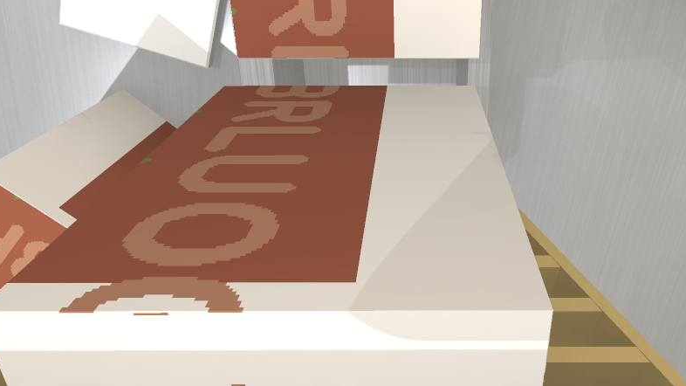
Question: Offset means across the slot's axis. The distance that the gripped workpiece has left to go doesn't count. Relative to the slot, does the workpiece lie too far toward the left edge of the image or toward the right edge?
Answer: It lies too far toward the left edge.
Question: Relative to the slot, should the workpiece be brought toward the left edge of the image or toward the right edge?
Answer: It should be brought toward the right edge.
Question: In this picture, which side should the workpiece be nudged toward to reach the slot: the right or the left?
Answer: It should be nudged toward the right.
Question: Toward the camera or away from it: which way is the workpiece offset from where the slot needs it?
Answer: Toward
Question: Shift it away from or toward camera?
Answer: Away
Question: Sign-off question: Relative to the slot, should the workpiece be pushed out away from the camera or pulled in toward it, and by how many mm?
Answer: Out away from the camera, 2.7 mm
